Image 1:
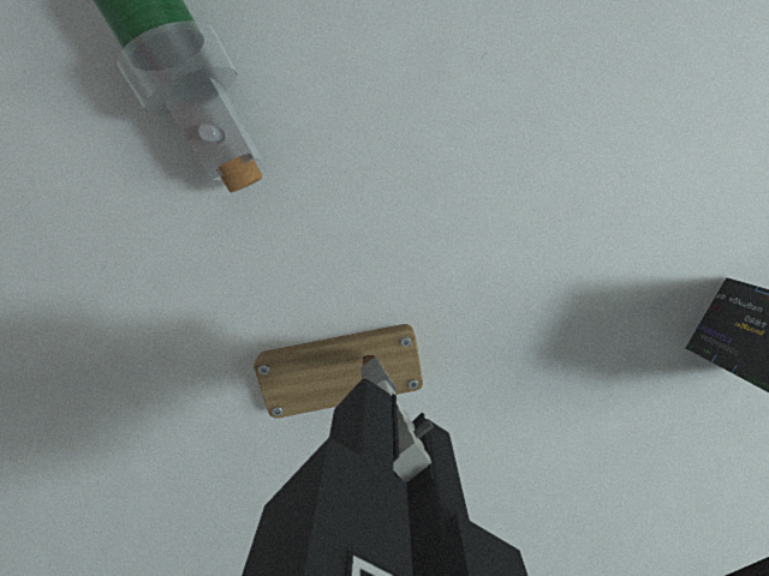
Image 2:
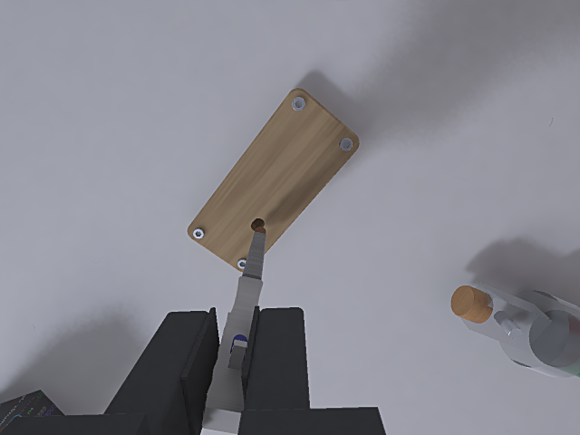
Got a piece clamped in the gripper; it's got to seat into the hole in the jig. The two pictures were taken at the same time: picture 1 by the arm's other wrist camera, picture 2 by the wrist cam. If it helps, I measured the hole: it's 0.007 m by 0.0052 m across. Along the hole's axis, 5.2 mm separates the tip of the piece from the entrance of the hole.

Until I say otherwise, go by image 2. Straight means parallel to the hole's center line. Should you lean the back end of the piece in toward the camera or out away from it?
toward

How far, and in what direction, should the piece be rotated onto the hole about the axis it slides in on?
24 degrees clockwise

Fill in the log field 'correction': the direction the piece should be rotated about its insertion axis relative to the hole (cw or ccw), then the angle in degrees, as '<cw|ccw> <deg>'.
cw 24

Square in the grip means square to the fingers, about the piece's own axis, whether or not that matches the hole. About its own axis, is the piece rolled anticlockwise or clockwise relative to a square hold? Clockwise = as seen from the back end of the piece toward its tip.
Clockwise

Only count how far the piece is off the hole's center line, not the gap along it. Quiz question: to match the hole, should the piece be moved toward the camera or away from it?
Toward it

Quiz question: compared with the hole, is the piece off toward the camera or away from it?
Away from it
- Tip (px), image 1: (368, 361)
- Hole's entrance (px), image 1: (368, 359)
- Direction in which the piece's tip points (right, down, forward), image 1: [-0.20, -0.19, 0.96]
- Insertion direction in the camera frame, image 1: [-0.08, -0.30, 0.95]
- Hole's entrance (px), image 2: (257, 224)
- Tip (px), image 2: (260, 232)
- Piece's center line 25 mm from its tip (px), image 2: (252, 269)
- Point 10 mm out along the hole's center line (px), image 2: (255, 234)
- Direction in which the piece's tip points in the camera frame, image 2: [0.04, -0.51, 0.86]
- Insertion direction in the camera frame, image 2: [0.03, -0.37, 0.93]
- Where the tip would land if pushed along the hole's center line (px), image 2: (261, 227)
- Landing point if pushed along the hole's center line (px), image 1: (367, 356)
